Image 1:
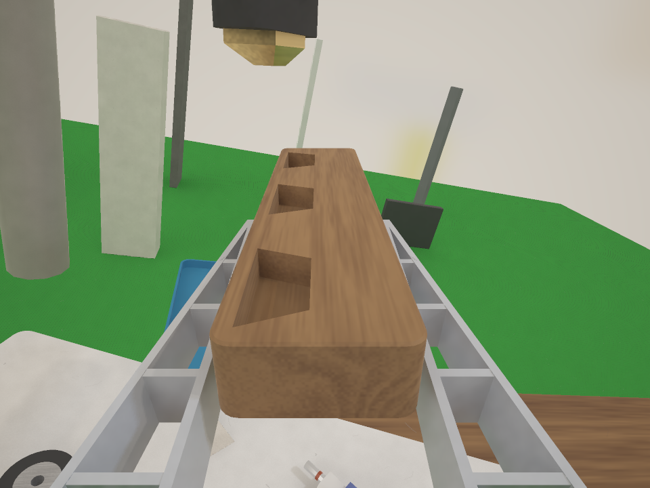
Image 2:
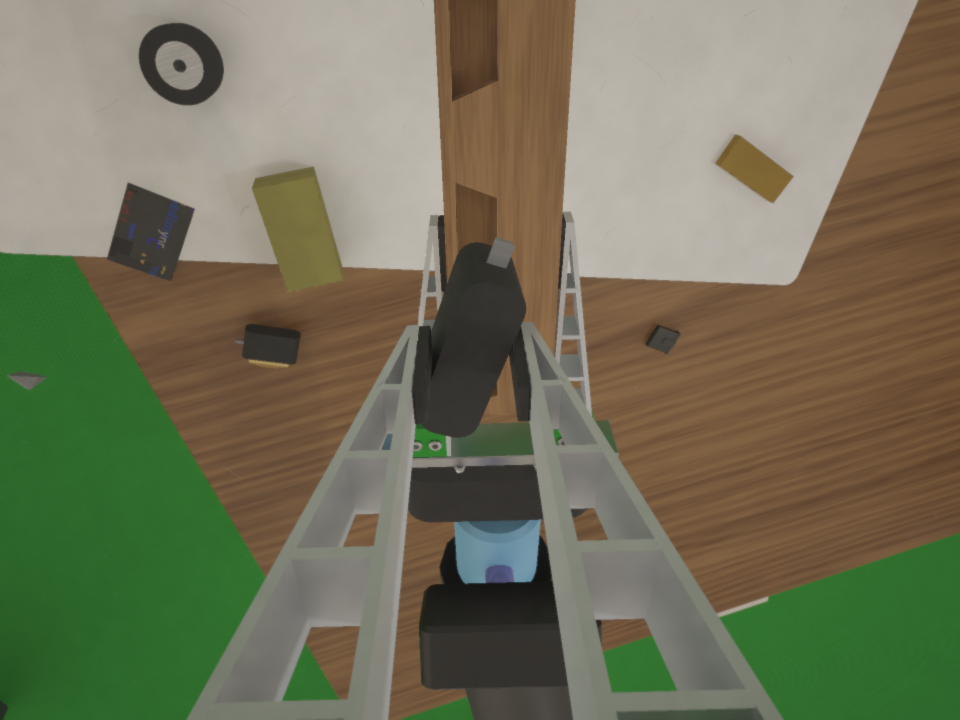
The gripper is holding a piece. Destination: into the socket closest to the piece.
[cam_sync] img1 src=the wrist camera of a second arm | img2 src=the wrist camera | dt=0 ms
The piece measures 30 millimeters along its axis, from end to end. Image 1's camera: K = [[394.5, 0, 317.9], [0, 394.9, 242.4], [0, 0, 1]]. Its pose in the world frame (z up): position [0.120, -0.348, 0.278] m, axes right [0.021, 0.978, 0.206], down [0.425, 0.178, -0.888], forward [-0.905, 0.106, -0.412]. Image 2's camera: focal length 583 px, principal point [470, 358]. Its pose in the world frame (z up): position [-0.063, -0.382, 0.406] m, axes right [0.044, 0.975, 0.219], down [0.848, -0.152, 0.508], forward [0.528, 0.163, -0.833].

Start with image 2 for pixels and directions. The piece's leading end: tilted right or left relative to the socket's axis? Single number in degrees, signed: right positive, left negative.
-2
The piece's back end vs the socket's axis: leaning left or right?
right
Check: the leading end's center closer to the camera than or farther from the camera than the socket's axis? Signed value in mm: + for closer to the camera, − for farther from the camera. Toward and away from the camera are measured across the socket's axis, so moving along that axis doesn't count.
-5.3
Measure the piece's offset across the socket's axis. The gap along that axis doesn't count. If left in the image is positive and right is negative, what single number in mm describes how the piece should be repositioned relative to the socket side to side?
-4.6 mm
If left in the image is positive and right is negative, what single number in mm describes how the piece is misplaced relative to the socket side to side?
+4.6 mm
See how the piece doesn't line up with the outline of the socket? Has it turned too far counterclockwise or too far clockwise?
clockwise
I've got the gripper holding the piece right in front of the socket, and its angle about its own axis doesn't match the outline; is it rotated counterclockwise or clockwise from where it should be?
It's rotated 20° clockwise from where it should be.
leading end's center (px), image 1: [271, 65]
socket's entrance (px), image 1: [293, 197]
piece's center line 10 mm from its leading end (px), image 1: [271, 22]
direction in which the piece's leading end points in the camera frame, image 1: [-0.04, 0.91, 0.42]
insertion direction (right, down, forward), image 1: [0.00, 0.91, 0.42]
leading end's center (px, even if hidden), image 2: [463, 303]
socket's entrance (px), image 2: [477, 231]
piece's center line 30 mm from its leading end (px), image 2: [469, 366]
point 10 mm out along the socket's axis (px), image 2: [478, 243]
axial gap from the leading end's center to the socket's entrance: 38.7 mm
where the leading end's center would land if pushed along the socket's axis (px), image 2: [463, 248]
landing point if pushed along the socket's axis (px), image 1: [278, 203]
